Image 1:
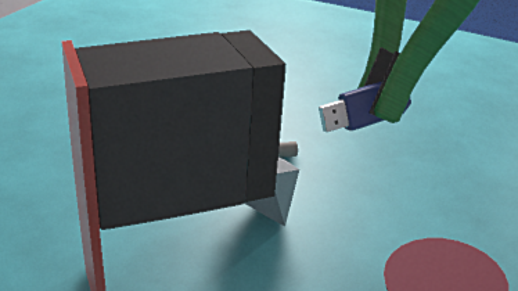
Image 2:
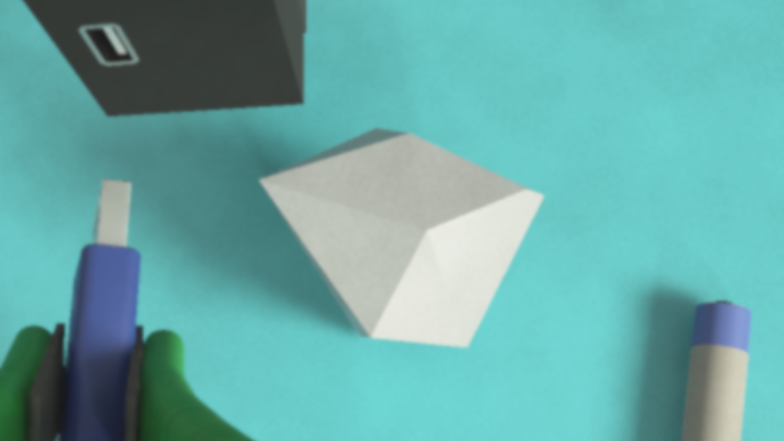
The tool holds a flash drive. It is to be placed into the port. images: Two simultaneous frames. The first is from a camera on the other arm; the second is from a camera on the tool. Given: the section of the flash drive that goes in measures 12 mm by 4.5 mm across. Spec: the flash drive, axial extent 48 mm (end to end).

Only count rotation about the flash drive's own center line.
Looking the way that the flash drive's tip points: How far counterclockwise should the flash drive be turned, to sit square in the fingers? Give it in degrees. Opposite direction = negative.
9
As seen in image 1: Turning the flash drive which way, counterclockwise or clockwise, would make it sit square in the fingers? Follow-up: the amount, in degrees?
Clockwise, 9 degrees
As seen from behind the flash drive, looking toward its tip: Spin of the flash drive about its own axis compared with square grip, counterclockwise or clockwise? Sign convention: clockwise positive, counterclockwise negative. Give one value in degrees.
9
